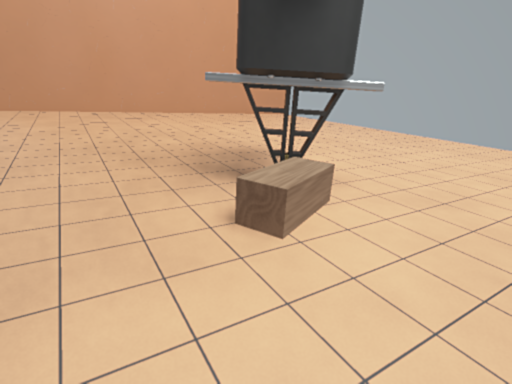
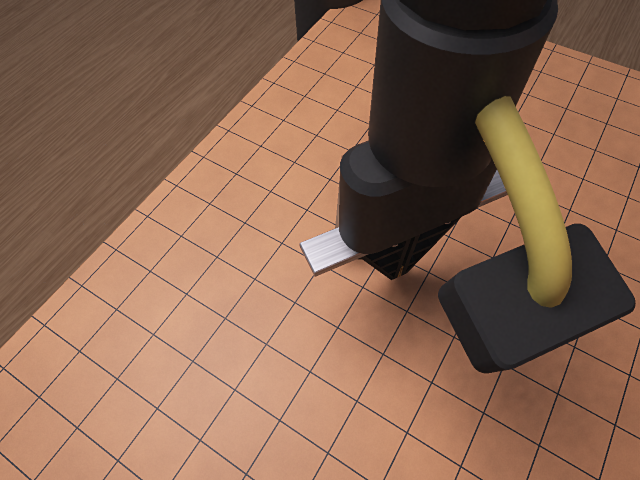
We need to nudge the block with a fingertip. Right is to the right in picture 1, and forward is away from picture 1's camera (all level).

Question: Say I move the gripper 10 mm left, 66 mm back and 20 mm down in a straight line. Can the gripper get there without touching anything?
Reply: No
